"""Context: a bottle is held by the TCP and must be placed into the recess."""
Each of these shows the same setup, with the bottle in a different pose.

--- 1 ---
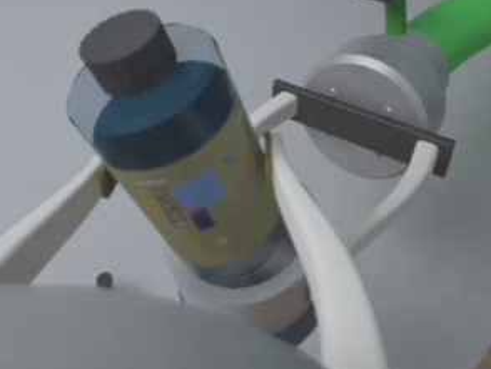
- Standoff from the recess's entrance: 5.5 mm

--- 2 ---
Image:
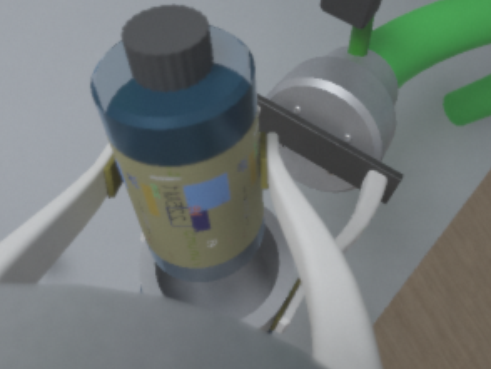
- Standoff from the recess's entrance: 20.1 mm

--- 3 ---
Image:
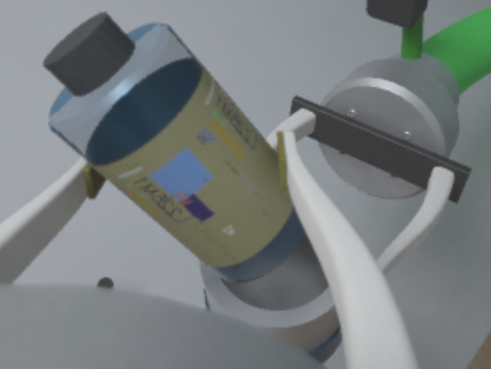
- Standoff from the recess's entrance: 20.8 mm

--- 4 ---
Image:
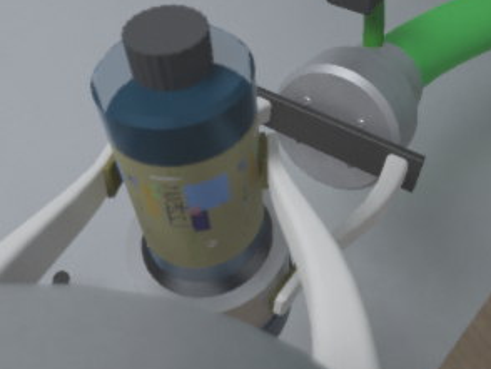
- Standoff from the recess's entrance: 2.7 mm
